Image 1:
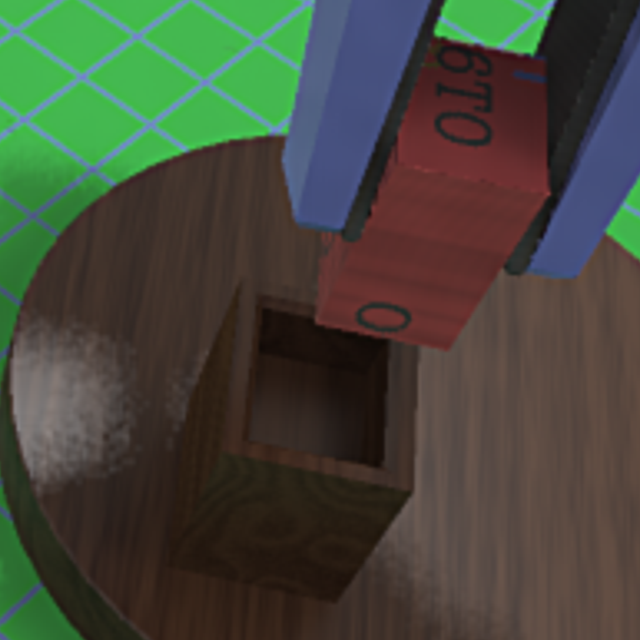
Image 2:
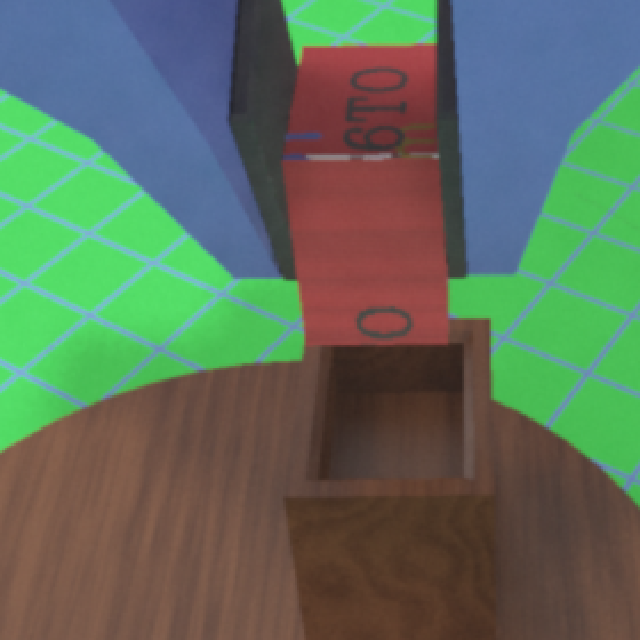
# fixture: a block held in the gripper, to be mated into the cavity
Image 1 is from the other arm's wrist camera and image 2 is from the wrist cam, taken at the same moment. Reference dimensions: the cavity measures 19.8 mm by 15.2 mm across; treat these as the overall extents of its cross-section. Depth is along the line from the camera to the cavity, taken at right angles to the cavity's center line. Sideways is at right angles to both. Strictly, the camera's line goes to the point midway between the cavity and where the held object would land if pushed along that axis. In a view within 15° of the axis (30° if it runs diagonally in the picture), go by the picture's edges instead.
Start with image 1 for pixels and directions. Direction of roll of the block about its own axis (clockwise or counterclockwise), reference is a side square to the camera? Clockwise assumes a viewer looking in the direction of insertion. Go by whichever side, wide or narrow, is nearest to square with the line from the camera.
Counterclockwise

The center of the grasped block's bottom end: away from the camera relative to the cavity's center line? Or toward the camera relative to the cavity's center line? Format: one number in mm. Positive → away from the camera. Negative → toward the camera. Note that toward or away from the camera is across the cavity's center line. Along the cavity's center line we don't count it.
0.7

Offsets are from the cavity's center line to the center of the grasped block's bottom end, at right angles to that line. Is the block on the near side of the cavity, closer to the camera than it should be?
No

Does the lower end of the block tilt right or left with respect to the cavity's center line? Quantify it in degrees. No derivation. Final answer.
0°

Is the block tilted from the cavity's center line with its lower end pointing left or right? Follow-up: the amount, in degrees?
0°
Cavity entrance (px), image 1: x=324, y=380
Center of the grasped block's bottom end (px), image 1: x=384, y=271
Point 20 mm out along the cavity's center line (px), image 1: x=388, y=261
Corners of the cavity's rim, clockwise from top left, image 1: x=265, y=301, x=393, y=327, x=386, y=463, x=251, y=434
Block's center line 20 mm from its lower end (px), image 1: x=463, y=126
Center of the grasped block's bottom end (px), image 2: x=381, y=281
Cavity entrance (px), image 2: x=394, y=401
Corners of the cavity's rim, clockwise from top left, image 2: x=331, y=338, x=464, y=336, x=463, y=471, x=316, y=473
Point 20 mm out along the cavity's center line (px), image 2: x=384, y=262
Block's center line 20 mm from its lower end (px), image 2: x=369, y=117
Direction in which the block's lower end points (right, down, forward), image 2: [0.02, 0.79, 0.61]
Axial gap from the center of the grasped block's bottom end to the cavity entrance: 18.0 mm
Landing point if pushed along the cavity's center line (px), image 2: x=390, y=405
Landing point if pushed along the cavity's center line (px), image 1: x=327, y=376
